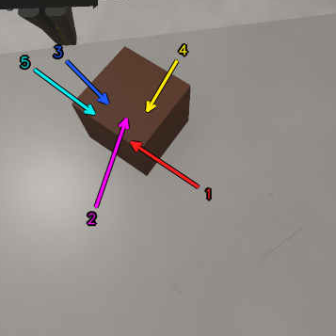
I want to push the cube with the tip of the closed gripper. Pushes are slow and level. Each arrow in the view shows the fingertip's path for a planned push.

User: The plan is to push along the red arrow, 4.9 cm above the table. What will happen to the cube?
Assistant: It slides, and turns clockwise by about 20° (seen from above).

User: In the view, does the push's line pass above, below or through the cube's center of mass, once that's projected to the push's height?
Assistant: Below it

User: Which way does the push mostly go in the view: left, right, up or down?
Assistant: left

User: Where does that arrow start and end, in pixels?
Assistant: From [197, 186] to [132, 142]
